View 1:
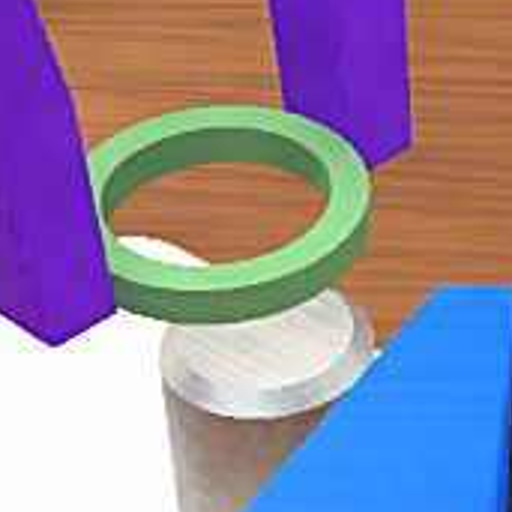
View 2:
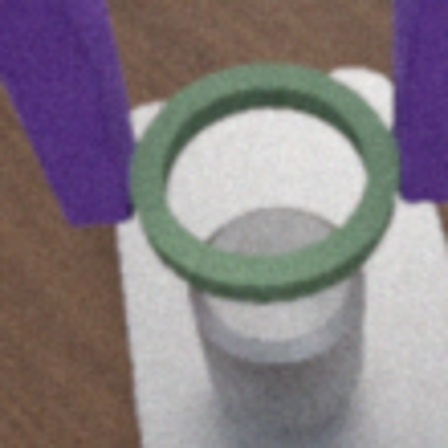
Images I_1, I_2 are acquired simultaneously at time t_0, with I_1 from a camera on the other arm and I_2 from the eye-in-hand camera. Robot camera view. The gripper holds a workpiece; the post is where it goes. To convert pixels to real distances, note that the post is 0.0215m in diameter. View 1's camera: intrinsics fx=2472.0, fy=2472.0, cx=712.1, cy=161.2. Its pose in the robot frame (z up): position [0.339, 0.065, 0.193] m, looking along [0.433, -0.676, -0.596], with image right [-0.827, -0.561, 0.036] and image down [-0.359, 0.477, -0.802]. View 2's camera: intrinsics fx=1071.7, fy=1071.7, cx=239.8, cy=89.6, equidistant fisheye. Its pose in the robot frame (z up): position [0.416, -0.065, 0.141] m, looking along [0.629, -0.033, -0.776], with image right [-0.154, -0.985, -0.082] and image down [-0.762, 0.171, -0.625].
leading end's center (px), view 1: [220, 229]
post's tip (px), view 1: [265, 330]
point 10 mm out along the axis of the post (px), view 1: [257, 252]
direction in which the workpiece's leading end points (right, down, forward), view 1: [-0.04, 0.80, 0.60]
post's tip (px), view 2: [275, 273]
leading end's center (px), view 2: [266, 189]
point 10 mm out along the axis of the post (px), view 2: [270, 229]
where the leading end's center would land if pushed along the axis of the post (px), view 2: [271, 234]
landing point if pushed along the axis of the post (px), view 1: [228, 307]
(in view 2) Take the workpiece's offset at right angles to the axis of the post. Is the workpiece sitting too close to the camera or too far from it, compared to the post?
Too far
